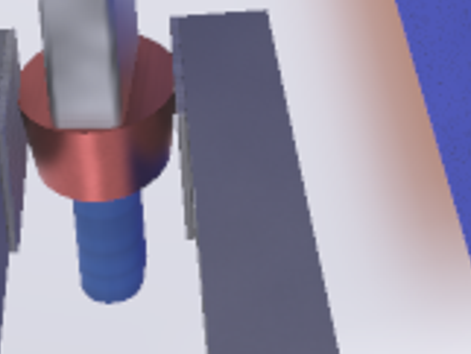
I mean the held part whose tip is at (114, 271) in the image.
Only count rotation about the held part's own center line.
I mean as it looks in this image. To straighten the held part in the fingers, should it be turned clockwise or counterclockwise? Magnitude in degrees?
Counterclockwise, 7 degrees
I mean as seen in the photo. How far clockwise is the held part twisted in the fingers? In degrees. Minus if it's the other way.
+7
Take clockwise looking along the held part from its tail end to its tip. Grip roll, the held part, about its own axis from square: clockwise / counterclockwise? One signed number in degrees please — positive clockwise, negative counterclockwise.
+7
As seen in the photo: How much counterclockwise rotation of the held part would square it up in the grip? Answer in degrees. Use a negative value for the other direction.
+7
